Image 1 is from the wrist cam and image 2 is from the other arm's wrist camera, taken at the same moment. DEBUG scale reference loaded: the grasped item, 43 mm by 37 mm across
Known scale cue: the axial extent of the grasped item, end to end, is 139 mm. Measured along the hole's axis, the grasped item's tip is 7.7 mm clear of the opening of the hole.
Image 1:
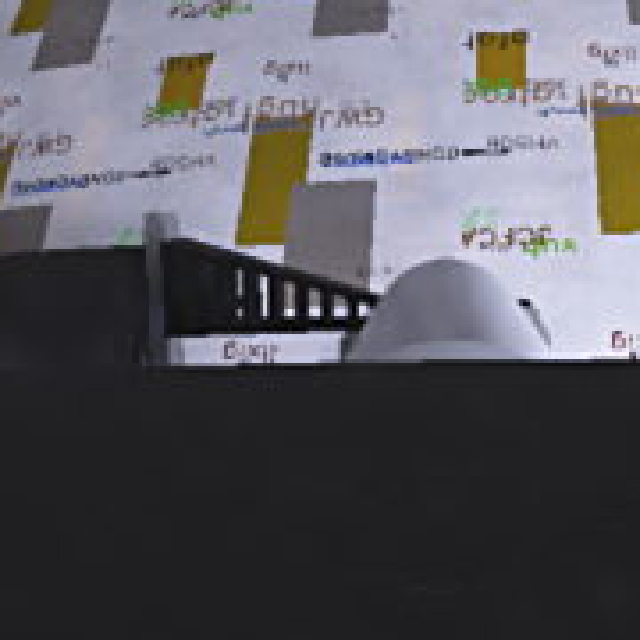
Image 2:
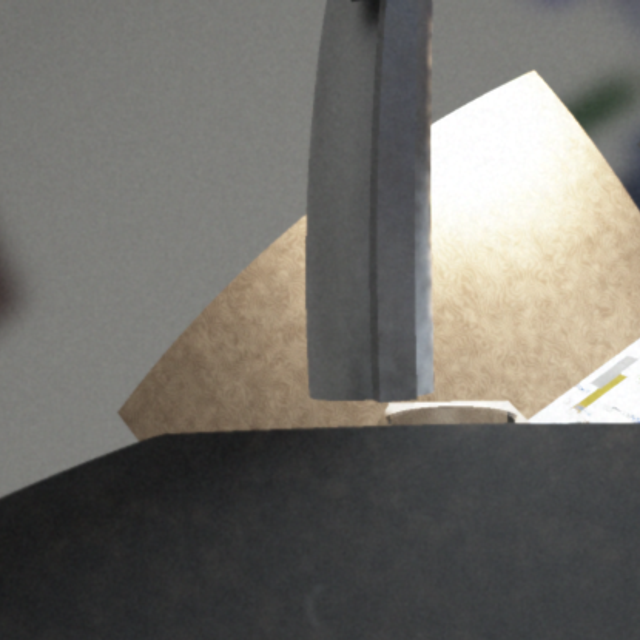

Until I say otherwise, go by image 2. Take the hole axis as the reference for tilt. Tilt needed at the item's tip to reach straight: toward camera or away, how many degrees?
Away, 1.6°
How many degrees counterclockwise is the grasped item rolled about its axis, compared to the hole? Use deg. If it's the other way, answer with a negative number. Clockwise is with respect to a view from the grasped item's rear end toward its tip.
24.2
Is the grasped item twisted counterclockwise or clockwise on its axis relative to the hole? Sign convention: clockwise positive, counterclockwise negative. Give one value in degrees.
-24.2
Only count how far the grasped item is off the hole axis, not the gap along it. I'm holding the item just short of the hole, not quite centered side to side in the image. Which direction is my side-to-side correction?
Rightward.
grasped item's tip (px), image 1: [447, 333]
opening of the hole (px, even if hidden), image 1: [445, 420]
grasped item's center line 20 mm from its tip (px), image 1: [447, 345]
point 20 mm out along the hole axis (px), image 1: [443, 438]
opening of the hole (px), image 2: [451, 416]
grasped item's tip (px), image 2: [371, 392]
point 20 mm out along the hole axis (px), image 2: [450, 348]
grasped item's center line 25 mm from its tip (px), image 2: [369, 308]
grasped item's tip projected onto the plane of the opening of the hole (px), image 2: [372, 418]
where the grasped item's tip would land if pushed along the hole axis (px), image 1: [447, 329]
